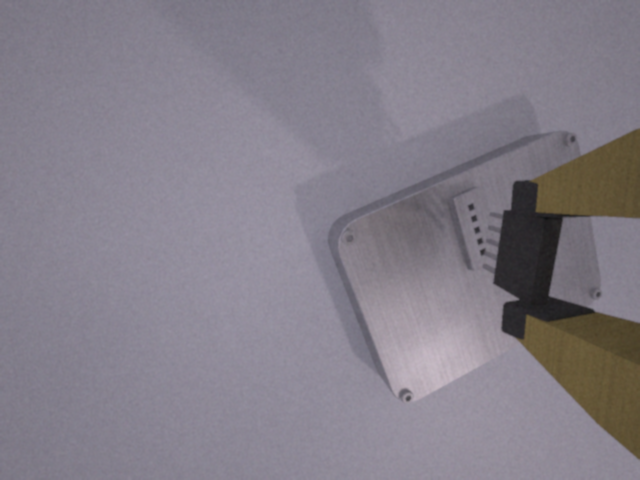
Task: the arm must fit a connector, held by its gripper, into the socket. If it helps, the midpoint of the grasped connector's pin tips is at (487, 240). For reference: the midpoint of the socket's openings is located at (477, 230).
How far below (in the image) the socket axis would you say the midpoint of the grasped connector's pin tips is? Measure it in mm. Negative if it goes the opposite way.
3.1
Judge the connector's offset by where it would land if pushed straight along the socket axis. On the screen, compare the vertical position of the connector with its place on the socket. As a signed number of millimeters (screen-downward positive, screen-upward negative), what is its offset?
+3.1 mm
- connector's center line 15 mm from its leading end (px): (513, 250)
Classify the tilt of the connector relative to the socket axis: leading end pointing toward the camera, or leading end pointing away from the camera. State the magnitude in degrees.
8° away
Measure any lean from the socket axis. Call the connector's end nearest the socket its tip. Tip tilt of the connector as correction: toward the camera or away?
As correction, the tip should be tilted 8° toward the camera.
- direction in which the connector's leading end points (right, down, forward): [-0.08, -0.22, 0.97]
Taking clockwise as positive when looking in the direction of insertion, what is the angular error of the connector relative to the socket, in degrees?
22°
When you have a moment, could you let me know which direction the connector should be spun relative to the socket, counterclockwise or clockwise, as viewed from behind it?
Counterclockwise
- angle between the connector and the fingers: 16°
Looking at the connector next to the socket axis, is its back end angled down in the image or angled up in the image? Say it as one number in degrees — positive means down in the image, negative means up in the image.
5
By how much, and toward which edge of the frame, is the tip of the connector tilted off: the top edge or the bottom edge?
5° toward the top edge
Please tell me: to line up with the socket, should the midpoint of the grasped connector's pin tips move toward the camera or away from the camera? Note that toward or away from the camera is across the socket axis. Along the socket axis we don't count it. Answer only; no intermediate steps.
away
